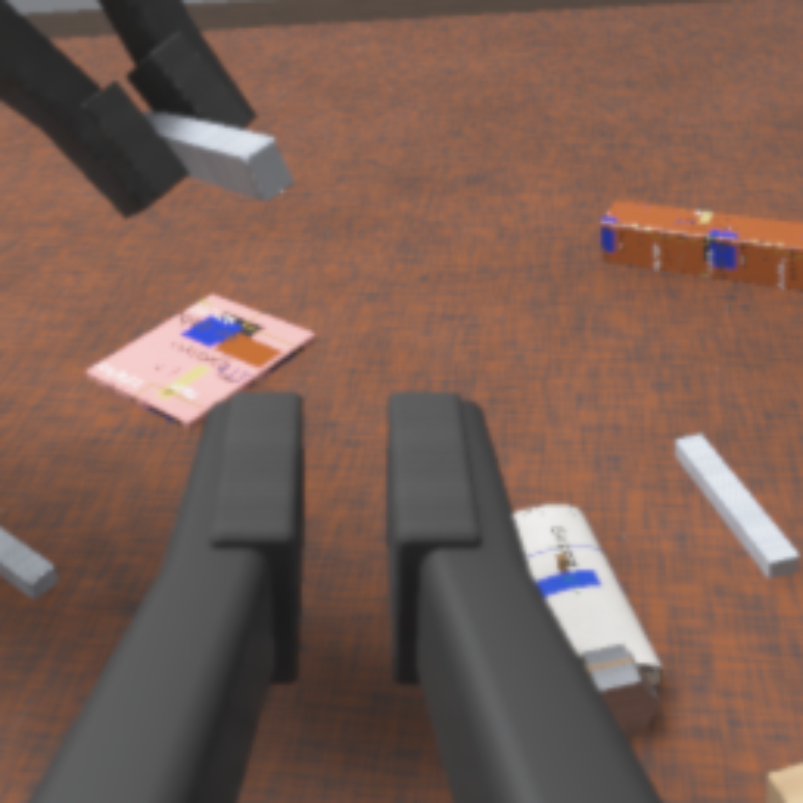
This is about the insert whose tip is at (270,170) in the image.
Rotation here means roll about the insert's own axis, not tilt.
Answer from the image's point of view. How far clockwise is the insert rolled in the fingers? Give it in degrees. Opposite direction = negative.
5.6
